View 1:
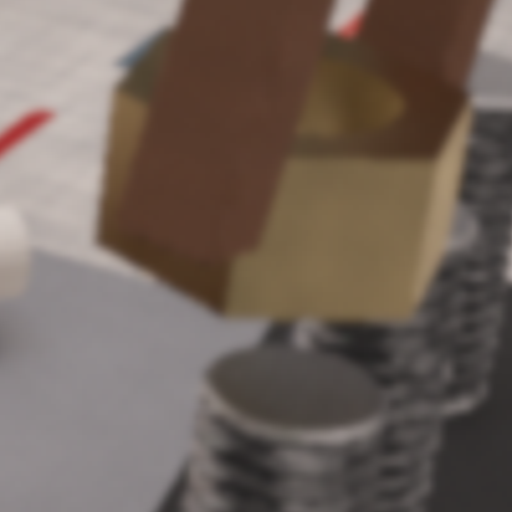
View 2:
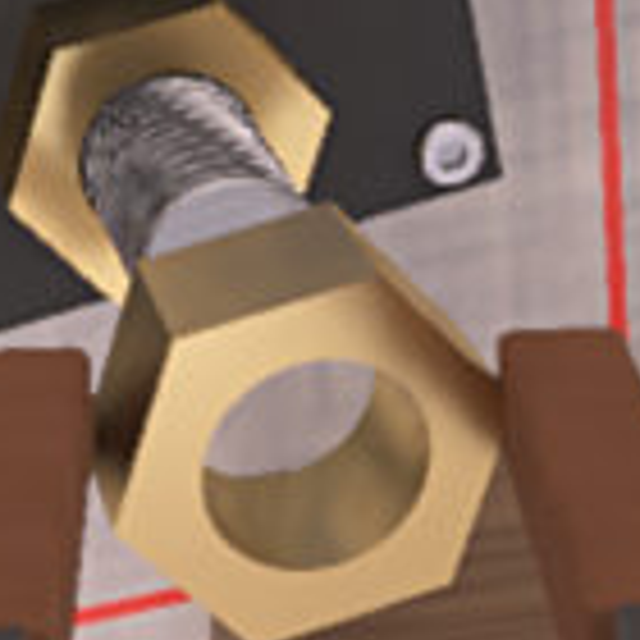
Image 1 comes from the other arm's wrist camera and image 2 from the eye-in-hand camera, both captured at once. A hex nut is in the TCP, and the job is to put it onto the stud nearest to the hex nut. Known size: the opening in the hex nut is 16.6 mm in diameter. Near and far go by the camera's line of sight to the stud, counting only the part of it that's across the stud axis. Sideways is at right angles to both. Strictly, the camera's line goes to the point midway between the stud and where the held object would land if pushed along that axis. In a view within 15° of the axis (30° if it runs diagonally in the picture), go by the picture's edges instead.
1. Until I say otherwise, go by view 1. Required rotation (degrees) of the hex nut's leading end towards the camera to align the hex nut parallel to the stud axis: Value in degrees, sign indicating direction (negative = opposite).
0

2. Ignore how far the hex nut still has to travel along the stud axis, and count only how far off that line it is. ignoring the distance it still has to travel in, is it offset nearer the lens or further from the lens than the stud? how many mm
further from the lens, 1.6 mm

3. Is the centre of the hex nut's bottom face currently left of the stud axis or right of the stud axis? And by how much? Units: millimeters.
left, 3.6 mm

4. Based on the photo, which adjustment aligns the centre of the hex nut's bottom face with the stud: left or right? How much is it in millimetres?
right, 3.6 mm

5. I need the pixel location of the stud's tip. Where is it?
[295, 387]

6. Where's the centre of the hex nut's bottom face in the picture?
[272, 247]

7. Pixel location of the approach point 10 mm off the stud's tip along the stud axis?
[313, 277]

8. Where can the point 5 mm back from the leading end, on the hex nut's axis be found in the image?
[280, 190]

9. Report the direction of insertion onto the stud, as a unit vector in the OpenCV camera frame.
[-0.11, 0.89, 0.43]

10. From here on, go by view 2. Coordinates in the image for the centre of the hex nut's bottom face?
[268, 379]

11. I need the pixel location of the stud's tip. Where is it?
[234, 269]

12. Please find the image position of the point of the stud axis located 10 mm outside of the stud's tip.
[265, 323]

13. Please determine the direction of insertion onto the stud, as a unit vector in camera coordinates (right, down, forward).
[-0.23, -0.35, 0.91]

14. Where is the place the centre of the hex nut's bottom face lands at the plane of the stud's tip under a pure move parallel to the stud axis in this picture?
[233, 315]

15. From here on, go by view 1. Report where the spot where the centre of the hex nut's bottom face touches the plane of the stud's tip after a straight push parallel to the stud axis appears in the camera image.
[252, 371]
